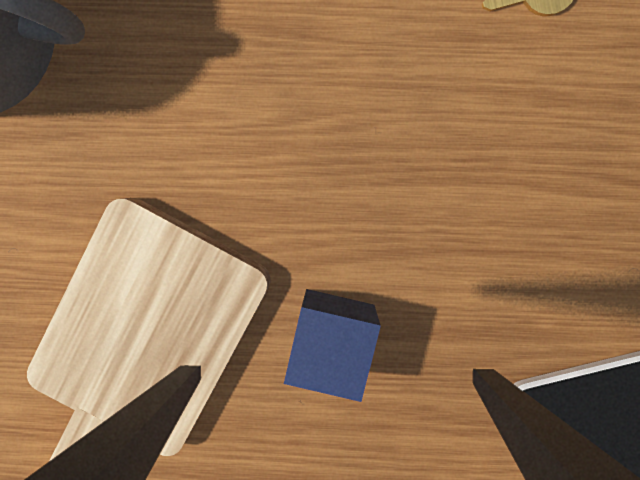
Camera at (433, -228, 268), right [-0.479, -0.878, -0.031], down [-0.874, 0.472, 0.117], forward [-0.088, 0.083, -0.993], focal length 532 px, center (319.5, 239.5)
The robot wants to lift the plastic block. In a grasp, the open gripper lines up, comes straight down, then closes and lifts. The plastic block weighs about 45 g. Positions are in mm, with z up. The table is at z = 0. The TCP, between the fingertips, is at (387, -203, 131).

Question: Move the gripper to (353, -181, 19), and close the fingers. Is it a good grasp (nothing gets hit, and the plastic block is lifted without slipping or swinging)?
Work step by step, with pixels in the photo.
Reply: Open fingertips: (255, 368) and (403, 370)
Their height above the table: 19 mm
Way in: clear.
The fingers overlap it by 20 mm from their tips.
Width at the pads: 36 mm
Once gripped, the pads press on it about 5° from head-on.
Weight: about 45 g
Center of mass: (332, 341), 16 mm horizontally from the middle of where it's gripped
The pads can hold that.
Answer: Yes

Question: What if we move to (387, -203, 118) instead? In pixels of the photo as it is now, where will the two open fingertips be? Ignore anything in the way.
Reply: (210, 356) and (458, 359)

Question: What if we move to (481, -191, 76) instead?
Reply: (78, 107) and (279, 106)

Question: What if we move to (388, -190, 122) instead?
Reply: (168, 380) and (421, 383)

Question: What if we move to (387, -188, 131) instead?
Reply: (150, 398) and (419, 402)

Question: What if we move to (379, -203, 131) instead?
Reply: (216, 398) and (487, 402)

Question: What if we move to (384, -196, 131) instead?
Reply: (183, 393) and (452, 397)

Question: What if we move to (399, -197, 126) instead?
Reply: (165, 339) and (426, 342)

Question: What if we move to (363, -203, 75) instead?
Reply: (271, 372) and (464, 375)
